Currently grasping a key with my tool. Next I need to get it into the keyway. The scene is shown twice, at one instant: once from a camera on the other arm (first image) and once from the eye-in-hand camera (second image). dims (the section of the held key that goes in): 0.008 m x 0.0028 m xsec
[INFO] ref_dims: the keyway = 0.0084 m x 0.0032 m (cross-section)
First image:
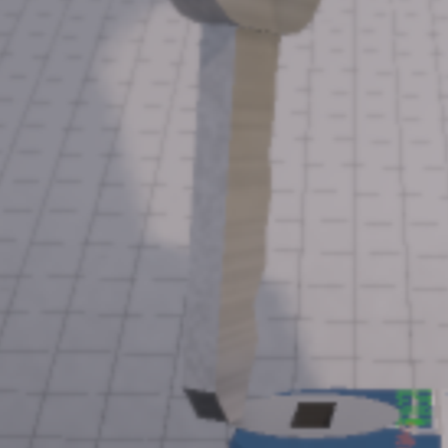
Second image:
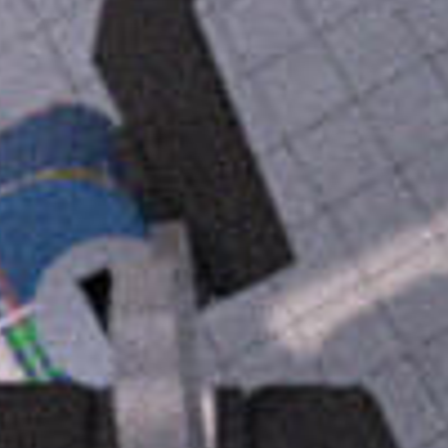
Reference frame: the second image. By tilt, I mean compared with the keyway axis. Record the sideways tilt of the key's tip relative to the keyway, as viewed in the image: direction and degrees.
Right, 4°
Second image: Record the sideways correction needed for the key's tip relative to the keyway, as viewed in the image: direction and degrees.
Left, 4°
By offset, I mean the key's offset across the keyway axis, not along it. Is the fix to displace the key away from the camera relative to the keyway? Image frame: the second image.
Yes
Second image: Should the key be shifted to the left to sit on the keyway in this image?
Yes
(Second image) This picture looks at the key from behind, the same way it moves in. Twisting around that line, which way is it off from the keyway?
Clockwise.
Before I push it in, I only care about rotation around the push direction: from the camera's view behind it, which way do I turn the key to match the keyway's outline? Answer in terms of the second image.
Counterclockwise
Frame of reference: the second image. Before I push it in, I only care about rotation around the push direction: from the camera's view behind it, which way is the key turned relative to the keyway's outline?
Clockwise
